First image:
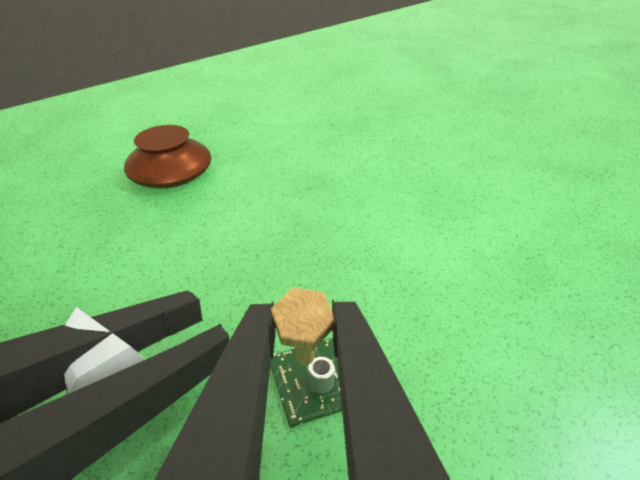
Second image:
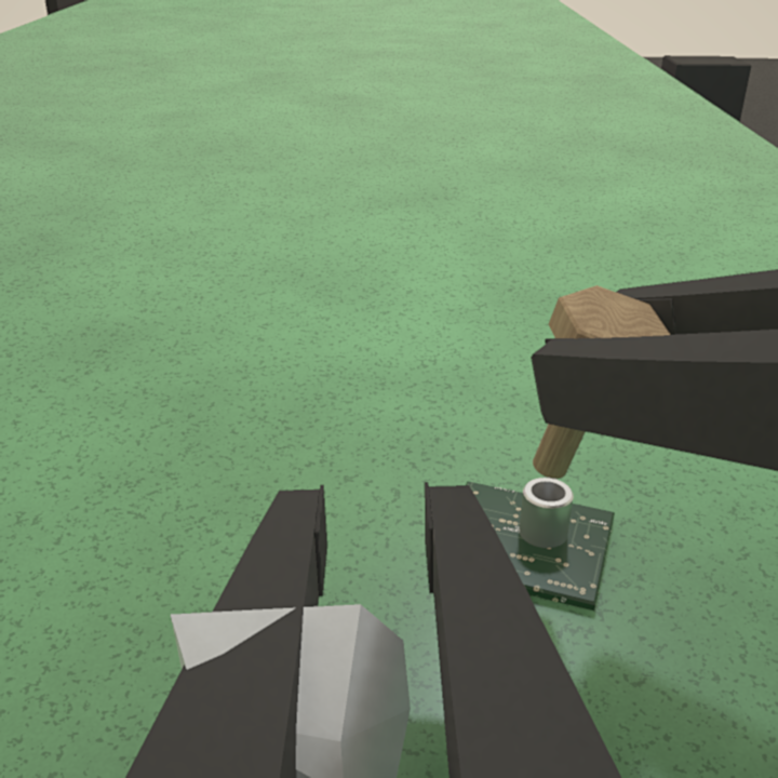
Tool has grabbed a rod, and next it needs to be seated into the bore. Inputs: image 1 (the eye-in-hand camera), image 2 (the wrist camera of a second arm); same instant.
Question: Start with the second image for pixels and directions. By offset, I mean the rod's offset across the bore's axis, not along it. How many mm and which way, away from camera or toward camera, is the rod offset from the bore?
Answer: 6.7 mm toward the camera.
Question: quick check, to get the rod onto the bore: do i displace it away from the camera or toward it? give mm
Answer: away from the camera, 6.7 mm
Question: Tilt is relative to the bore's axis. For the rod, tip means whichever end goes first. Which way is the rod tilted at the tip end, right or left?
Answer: Left
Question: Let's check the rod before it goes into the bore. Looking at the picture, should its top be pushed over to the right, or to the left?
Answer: Left
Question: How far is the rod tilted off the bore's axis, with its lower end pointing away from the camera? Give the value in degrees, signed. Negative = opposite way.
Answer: +6
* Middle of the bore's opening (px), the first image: (321, 367)
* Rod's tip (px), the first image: (305, 356)
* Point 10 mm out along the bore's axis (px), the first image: (321, 352)
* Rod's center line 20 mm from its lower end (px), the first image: (304, 335)
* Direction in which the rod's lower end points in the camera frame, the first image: [0.02, 0.56, 0.83]
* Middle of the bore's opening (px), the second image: (548, 491)
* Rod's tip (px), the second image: (549, 466)
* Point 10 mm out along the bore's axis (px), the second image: (553, 453)
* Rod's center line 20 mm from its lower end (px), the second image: (583, 391)
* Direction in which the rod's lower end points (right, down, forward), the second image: [-0.21, 0.77, 0.61]
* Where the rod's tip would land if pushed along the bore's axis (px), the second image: (544, 509)
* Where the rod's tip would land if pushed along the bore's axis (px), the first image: (306, 372)
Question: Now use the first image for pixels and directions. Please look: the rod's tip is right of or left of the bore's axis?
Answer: Left
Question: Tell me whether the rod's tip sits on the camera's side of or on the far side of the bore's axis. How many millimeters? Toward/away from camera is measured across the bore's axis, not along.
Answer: 2.3 mm to the camera's side
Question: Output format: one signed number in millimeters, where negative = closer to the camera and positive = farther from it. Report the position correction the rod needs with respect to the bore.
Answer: 2.3
